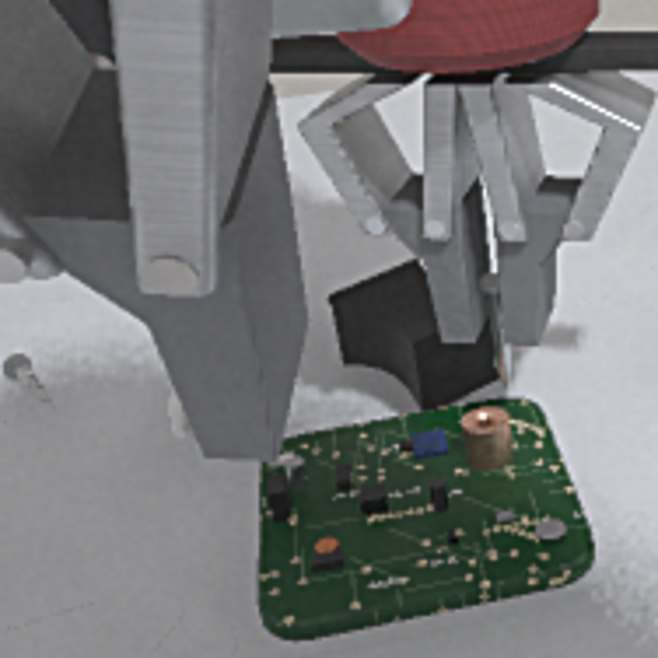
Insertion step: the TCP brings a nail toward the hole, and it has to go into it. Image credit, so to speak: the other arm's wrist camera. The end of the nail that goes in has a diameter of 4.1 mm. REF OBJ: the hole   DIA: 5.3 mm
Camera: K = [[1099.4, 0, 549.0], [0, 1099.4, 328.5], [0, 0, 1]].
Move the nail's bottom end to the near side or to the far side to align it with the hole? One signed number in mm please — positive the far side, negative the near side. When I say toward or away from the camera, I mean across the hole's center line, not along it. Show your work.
Tip at (505, 386), hole at (485, 420)
Gap along the axis ≈ 2.9 mm
Pushed straight in, it lands at (506, 395)
Its miss has a component of 21.7 px to the far side
Scale that way ≈ 2.09 px/mm
Offset = 21.7 / 2.09 = 10.4 mm
Answer: -10.4
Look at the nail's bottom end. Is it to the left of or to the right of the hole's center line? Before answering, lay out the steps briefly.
Tip at (505, 386), hole at (485, 420)
Gap along the axis ≈ 2.9 mm
Pushed straight in, it lands at (506, 395)
Its miss has a component of 23.9 px right
Scale that way ≈ 3.8 px/mm
Offset = 23.9 / 3.8 = 6.3 mm
Answer: Right
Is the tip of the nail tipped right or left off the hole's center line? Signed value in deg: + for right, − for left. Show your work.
Tip at (505, 386)
30 mm back along its center line: (495, 287)
If it were straight, that would be at (494, 287)
The difference has a component of 0.9 px right
At about 3.95 px/mm, that's 0.9 / 3.95 = 0.2 mm
Its top leans asin(0.2 / 30) = 0° that way
Answer: 0
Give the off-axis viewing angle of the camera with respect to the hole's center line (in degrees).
56°
